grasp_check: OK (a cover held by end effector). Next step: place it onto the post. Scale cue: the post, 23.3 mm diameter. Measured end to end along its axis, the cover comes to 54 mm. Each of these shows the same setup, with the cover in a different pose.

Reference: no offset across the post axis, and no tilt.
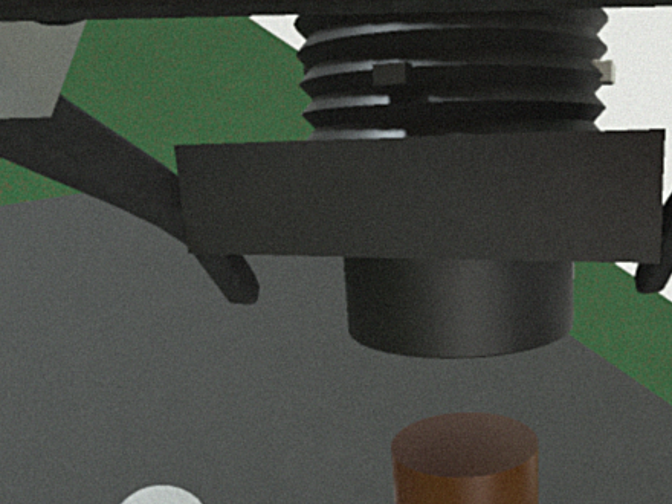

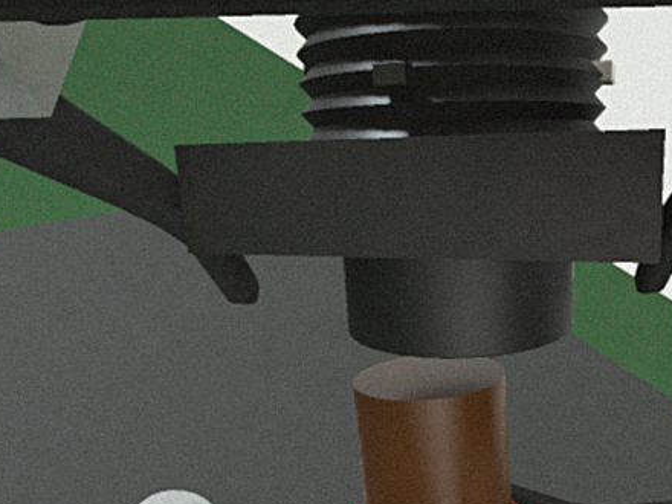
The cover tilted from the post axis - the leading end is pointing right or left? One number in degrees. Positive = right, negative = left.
-2
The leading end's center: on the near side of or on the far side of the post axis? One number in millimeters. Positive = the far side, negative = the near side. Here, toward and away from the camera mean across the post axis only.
0
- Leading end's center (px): [461, 324]
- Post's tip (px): [429, 374]
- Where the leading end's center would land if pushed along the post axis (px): [464, 372]

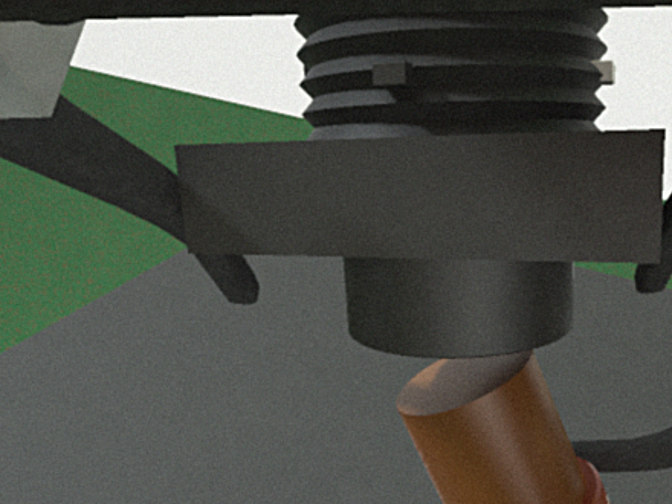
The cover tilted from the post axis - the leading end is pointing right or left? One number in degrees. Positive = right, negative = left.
-21
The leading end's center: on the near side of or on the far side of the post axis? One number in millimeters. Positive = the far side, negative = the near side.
-2
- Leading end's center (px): [461, 324]
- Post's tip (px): [463, 373]
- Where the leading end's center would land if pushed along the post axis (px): [481, 371]
